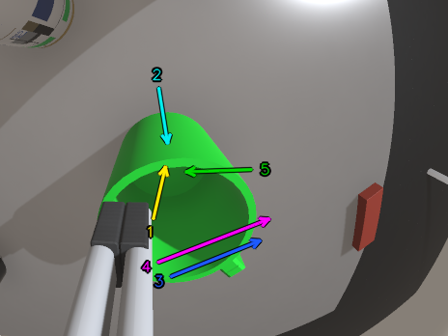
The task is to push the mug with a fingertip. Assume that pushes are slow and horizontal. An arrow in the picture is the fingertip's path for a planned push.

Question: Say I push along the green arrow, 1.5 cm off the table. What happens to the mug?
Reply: It slides along with almost no turn.
